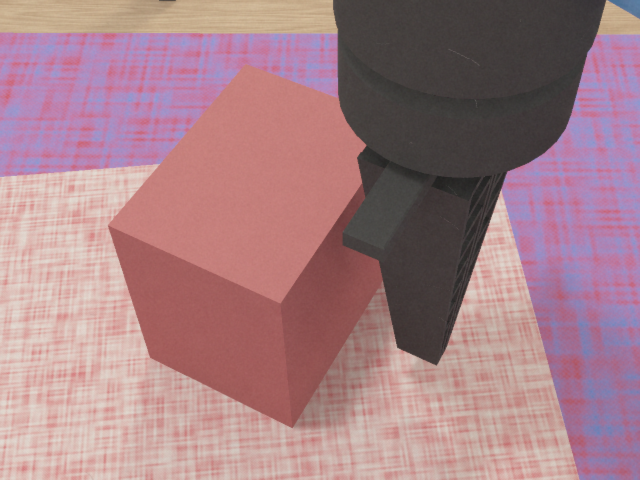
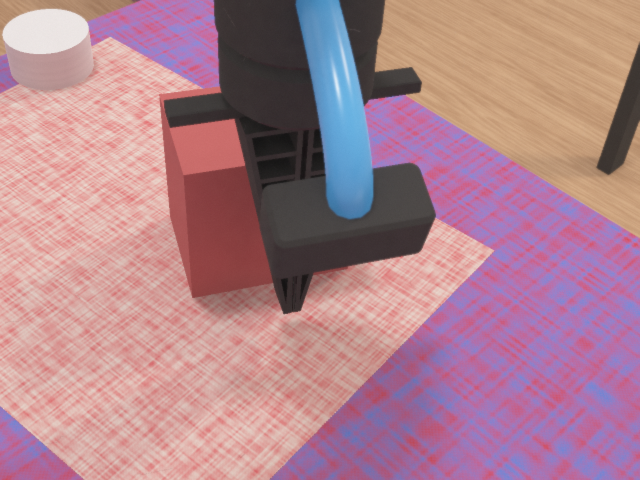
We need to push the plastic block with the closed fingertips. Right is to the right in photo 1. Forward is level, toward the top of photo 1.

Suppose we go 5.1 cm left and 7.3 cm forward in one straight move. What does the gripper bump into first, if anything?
The plastic block
